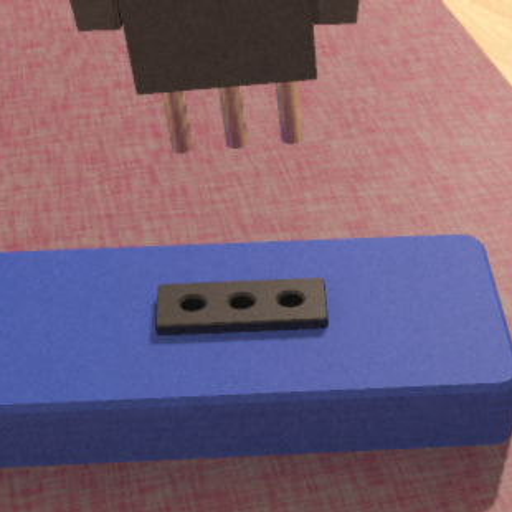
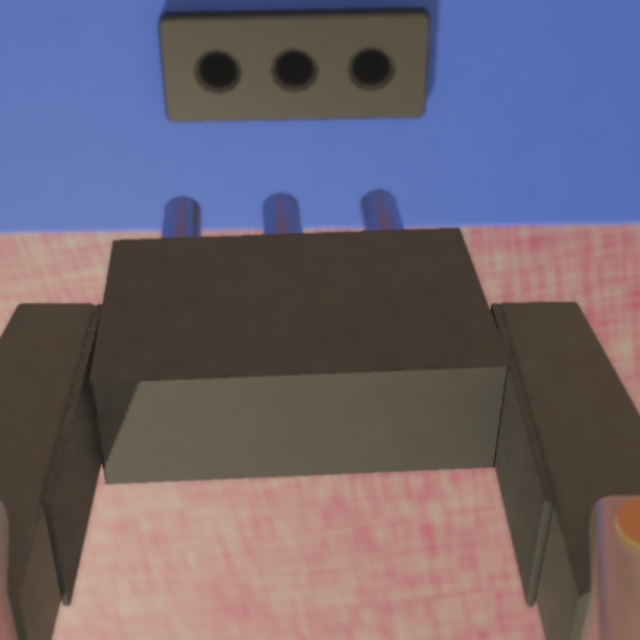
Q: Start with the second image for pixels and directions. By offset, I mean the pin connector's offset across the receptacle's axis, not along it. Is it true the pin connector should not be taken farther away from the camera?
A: Yes
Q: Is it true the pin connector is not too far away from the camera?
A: No
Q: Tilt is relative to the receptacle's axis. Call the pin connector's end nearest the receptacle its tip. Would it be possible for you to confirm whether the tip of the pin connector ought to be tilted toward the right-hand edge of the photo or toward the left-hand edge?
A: It ought to be tilted toward the right-hand edge.
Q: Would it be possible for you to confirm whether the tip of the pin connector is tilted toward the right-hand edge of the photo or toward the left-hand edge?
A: It is tilted toward the left-hand edge.
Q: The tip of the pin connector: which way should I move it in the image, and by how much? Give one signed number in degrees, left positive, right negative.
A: -3°
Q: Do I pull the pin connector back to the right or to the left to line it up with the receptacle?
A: right
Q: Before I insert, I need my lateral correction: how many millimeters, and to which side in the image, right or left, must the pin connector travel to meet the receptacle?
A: 1.7 mm, right
